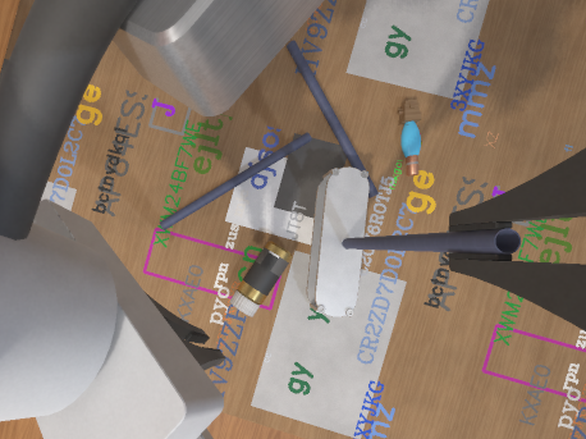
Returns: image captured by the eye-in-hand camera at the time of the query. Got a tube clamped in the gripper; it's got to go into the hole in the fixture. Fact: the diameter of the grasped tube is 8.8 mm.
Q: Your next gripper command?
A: It's lined up and straight, so guide it straight in.
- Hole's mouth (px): (347, 243)
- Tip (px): (347, 243)
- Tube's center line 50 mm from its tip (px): (373, 243)
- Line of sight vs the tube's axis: 19°
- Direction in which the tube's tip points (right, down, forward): [0.06, 0.00, 1.00]
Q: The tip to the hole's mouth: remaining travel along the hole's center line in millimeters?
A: Unclear from this far: probably 0 to 21 mm. A closer look would help.
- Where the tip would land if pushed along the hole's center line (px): (347, 243)
